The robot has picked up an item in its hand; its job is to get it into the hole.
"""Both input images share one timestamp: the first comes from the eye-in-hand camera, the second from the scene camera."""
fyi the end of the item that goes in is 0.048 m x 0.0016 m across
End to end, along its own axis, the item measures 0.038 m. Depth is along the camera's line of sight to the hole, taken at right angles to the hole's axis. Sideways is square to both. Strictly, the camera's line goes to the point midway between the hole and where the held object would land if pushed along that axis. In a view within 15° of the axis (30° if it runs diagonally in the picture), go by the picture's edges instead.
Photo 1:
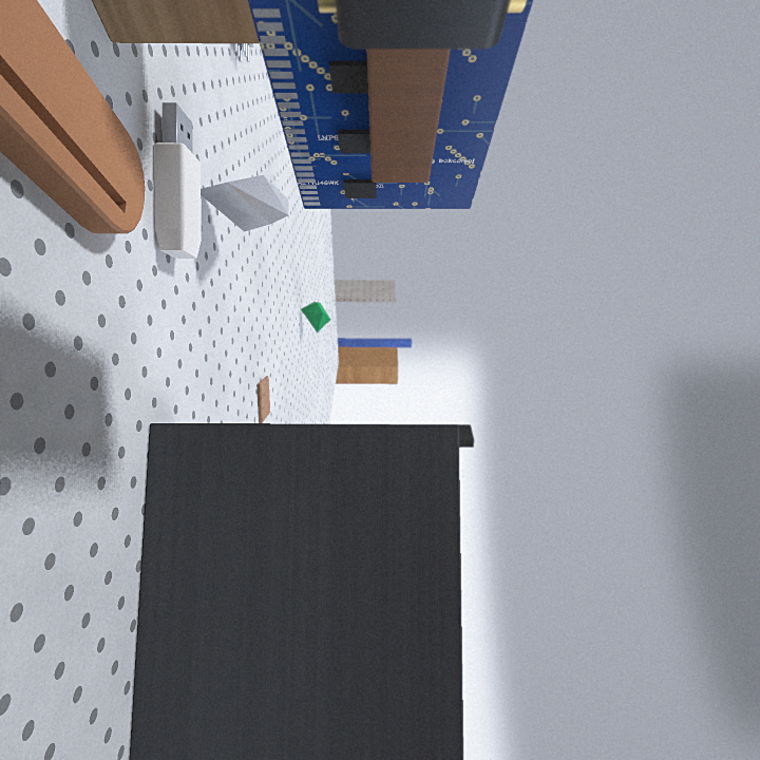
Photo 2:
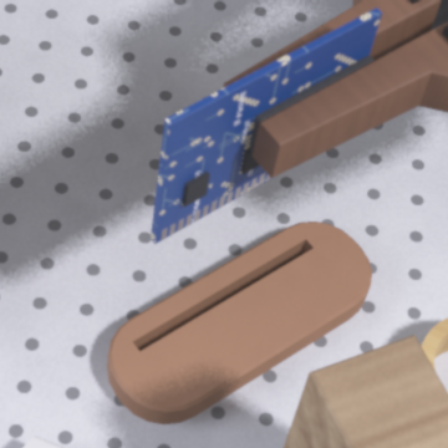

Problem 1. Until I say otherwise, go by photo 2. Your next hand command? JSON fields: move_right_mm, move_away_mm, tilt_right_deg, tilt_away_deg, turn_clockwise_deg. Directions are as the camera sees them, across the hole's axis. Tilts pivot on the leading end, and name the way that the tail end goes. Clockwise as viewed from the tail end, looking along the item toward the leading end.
{"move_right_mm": -0.4, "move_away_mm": -0.4, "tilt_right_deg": 0, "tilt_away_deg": 0, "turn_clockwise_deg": 0}
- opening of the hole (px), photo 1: (56, 128)
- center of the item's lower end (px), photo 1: (282, 127)
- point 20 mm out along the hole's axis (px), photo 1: (165, 129)
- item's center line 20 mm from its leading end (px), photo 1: (392, 127)
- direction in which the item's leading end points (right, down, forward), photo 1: [-1.00, 0.00, 0.00]
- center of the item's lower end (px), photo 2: (249, 187)
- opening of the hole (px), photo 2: (225, 293)
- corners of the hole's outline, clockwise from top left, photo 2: (132, 341), (306, 239), (313, 248), (139, 351)
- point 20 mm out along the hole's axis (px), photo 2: (235, 246)
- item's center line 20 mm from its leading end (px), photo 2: (263, 126)
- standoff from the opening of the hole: 41.5 mm
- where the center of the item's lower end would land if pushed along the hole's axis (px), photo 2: (227, 292)
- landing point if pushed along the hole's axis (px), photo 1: (54, 126)
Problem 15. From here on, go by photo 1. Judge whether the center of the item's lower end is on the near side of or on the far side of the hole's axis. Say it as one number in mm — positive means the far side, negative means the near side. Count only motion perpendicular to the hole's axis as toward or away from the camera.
-0.4
